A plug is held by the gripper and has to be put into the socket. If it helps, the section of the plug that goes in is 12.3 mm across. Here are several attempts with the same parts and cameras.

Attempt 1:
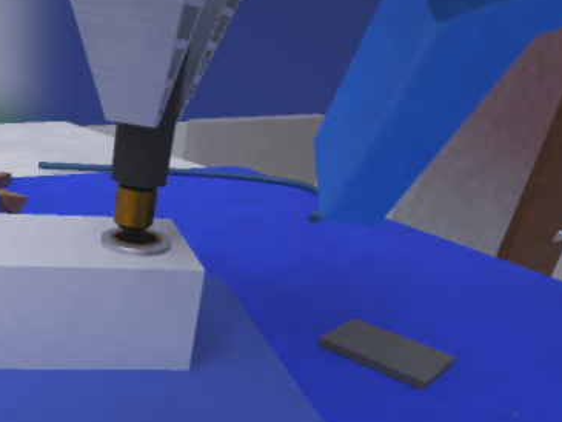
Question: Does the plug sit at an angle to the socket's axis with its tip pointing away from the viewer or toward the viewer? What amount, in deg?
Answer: 1.0° toward

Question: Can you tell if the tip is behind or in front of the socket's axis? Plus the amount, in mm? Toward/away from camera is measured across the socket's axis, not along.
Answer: 2 mm behind

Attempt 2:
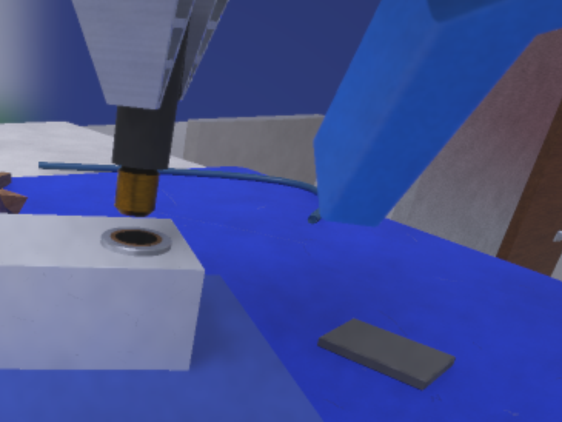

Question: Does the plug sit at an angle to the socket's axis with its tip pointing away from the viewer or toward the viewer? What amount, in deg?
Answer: 5.4° toward

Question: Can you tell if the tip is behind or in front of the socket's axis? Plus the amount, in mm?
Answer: 0 mm

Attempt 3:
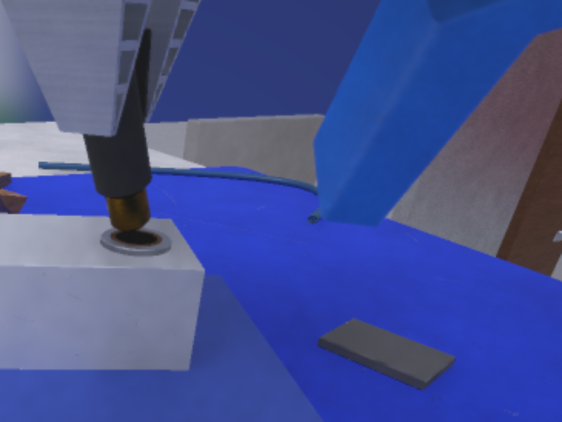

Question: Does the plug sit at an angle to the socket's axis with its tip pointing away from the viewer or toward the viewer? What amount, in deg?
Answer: 15.2° away

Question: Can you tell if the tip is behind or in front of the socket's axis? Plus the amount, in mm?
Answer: 1 mm behind

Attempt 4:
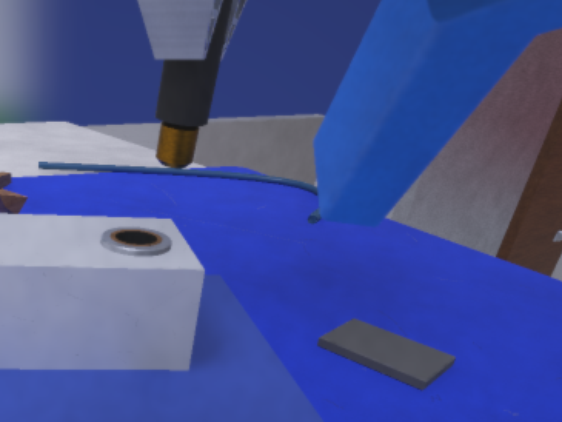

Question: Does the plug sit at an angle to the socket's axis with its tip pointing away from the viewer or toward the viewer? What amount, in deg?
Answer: 3.9° away

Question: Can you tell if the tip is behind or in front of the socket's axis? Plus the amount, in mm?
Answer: 26 mm behind

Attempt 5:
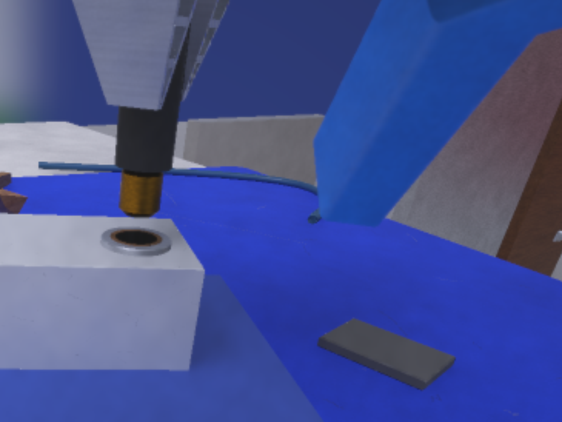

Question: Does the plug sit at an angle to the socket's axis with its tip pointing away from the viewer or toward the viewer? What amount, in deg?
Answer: 0.0°

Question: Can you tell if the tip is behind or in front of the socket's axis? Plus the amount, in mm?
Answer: 0 mm

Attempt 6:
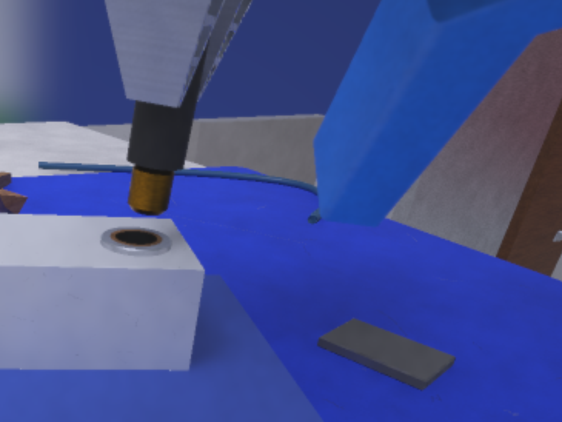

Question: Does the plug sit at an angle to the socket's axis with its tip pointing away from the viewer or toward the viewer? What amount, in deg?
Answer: 0.9° toward

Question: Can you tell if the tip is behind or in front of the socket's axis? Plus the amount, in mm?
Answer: 0 mm
